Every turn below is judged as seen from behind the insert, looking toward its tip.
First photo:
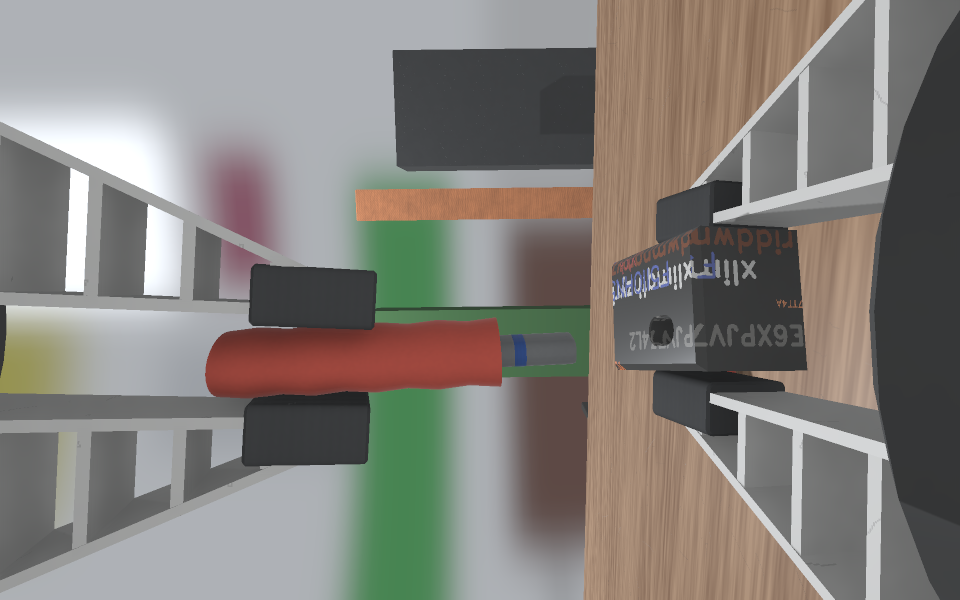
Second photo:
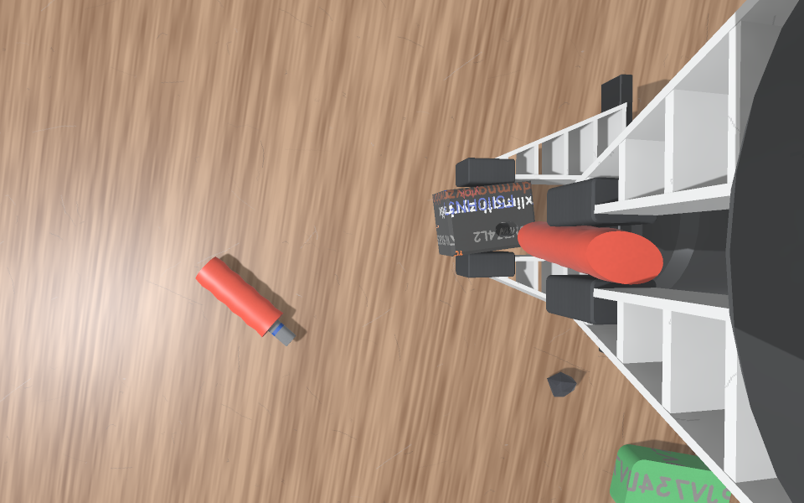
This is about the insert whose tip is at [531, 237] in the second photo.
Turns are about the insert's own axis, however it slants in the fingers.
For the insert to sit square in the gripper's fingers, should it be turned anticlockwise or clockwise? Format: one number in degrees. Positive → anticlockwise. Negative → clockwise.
14
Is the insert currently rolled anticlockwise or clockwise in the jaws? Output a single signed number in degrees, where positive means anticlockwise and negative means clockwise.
-14
